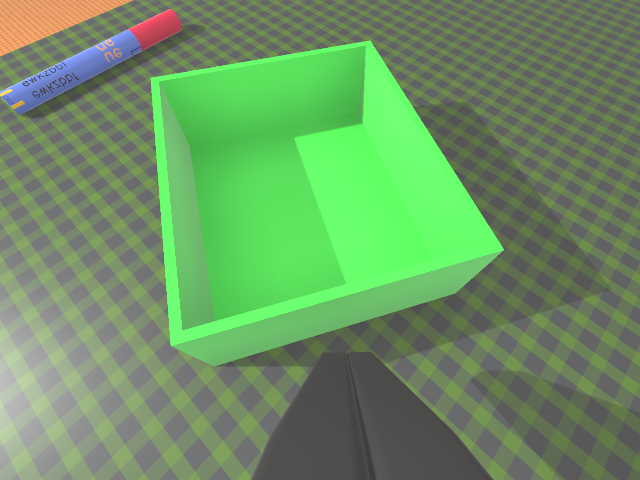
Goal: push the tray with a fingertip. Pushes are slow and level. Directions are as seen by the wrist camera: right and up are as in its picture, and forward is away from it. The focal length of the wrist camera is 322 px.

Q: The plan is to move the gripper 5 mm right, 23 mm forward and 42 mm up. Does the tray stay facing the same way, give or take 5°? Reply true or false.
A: false

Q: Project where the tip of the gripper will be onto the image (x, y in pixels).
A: (352, 233)
